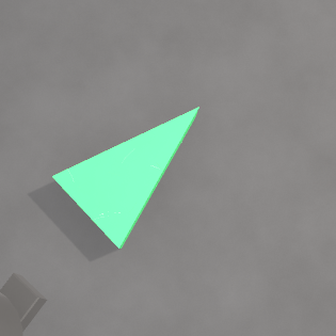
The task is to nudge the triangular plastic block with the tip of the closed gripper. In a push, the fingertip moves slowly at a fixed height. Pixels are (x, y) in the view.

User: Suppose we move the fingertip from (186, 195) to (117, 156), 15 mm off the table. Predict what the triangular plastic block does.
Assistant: It slides, and turns counterclockwise by about 25° (seen from above).
